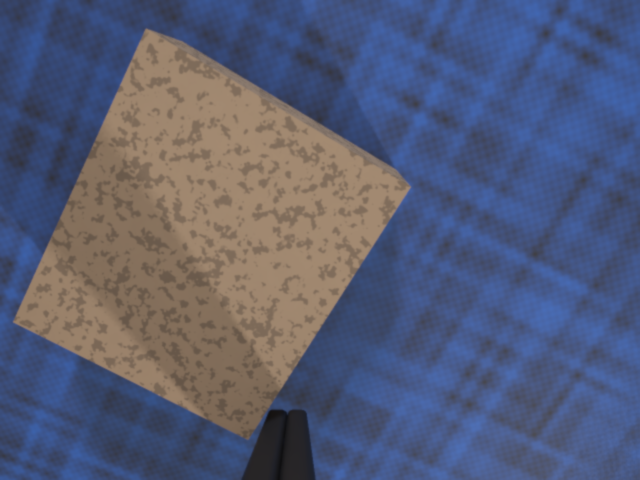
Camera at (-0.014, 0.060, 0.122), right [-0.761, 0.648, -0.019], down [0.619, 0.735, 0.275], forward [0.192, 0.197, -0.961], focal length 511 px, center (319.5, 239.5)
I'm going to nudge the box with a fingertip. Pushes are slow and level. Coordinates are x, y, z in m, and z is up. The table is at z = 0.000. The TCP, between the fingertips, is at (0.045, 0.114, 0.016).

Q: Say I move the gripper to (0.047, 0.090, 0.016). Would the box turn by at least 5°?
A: Yes.
